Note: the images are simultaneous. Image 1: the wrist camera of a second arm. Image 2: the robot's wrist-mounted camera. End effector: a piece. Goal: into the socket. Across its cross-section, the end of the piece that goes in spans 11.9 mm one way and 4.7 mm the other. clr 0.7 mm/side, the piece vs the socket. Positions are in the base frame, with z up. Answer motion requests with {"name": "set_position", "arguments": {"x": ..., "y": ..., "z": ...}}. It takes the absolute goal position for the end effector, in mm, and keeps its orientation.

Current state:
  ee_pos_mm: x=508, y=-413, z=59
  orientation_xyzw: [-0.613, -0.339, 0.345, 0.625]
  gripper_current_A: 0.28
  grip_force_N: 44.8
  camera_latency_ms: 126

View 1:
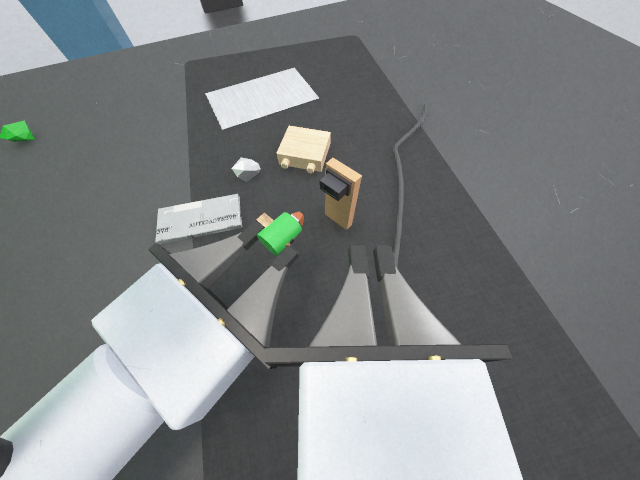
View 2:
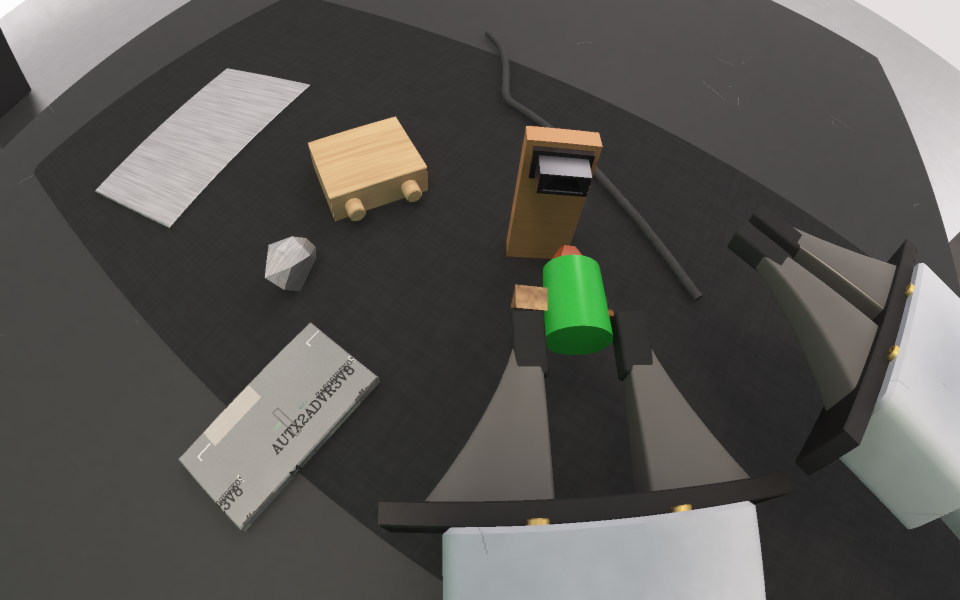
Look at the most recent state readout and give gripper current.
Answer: 0.28 A
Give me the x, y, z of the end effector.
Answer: x=508, y=-413, z=59
